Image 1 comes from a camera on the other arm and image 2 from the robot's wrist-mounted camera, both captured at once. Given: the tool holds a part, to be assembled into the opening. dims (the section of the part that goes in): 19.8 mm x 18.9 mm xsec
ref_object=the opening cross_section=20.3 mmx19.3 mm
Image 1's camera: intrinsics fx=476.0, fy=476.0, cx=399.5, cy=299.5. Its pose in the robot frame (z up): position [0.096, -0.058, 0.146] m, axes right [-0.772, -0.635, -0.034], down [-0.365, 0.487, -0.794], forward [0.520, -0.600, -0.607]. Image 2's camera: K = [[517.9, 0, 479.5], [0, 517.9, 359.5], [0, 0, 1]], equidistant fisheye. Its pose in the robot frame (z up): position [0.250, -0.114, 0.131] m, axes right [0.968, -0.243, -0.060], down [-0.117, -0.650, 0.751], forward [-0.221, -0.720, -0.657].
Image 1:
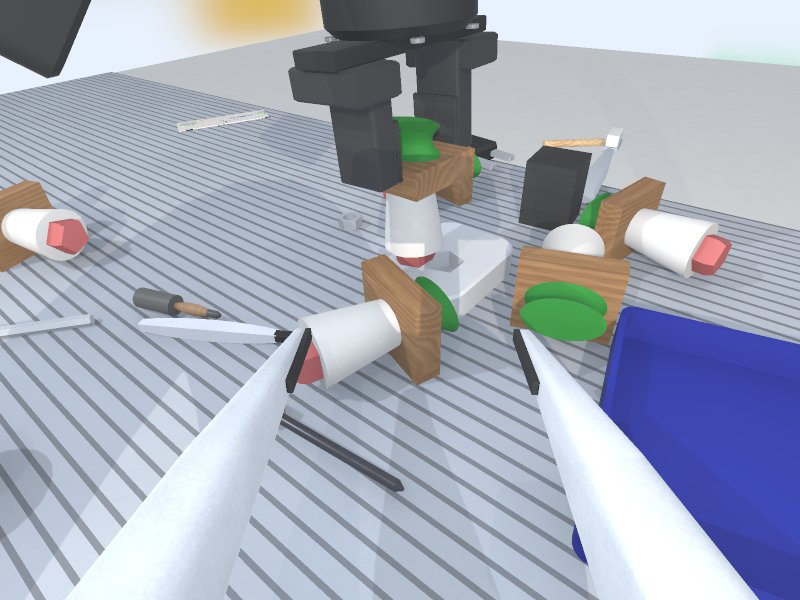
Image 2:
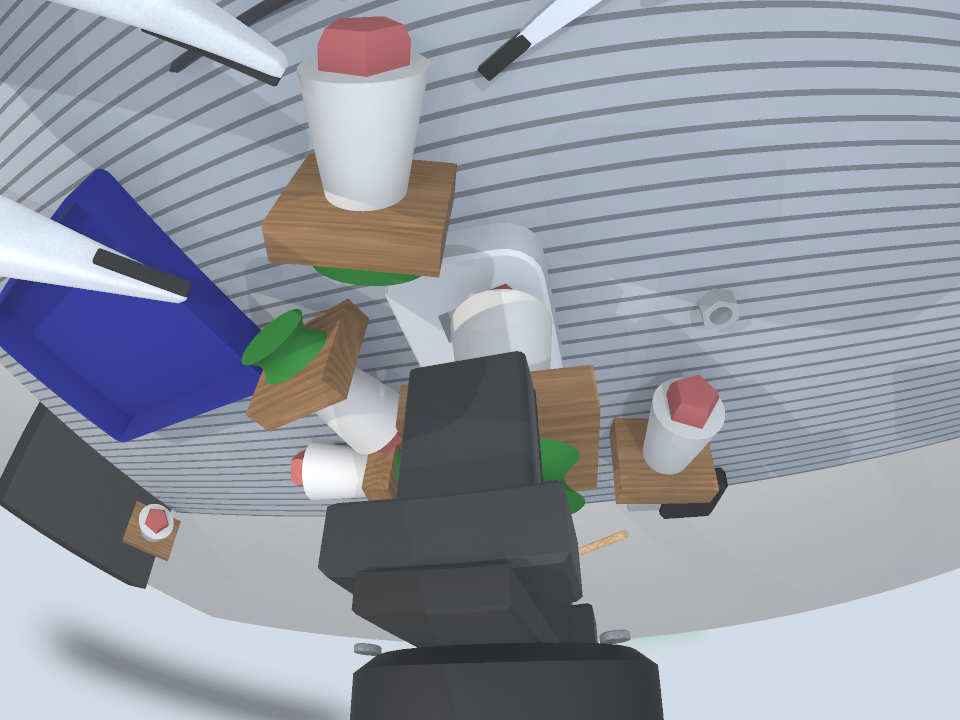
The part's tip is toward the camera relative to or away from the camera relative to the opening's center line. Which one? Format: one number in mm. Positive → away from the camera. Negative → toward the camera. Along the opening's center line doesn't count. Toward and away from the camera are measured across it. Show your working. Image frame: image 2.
Image 2: tip at [500, 305], opening at [469, 326]
Image 1: tip at [415, 259], opening at [443, 261]
Let g be the gap along the axis, d the offset away from image 2's camera, and s the offset to the right in image 2
s ≈ 9.1 mm
In image 2 it looks -7.3 mm out along the axis: 0.71 g + 0.7 d - 0.03 s = -7.3
In image 1 it looks -14.1 mm across the axis (right is positive): 0.78 d - 0.62 s = -14.1
Solving: g = 0.8 mm, d = -10.8 mm
So: -10.8

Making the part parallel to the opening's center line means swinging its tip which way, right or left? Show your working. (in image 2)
Tip at [500, 305]
10 mm back along its center line: [501, 328]
If it were straight, that would be at [499, 328]
The difference has a component of 2.1 px right
At about 3.46 px/mm, that's 2.1 / 3.46 = 0.6 mm
Its tail end leans asin(0.6 / 10) = 3° that way, so its tip points left
So: Right

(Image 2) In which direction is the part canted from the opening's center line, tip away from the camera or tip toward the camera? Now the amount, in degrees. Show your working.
If it were straight, the part would be seen about 43° from end-on
It's seen about 42° from end-on
Its tail end leans 43 - 42 = 1° toward the camera, so its tip points away from the camera
So: 1° away

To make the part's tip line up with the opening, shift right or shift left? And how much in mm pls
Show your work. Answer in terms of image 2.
Tip at [500, 305], opening at [469, 326]
Gap along the axis ≈ 0.7 mm
Pushed straight in, it lands at [500, 303]
Its miss has a component of 29.3 px right
Scale that way ≈ 3.22 px/mm
Offset = 29.3 / 3.22 = 9.1 mm
So: 9.1 mm left

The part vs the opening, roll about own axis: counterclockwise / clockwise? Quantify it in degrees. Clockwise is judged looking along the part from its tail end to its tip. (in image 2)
5° clockwise
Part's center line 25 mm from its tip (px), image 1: [412, 213]
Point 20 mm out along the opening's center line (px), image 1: [444, 226]
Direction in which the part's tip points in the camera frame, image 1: [0.08, 0.82, 0.57]
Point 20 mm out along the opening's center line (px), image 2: [464, 374]
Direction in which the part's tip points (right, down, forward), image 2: [0.00, -0.74, 0.67]
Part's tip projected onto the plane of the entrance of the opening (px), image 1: [415, 260]
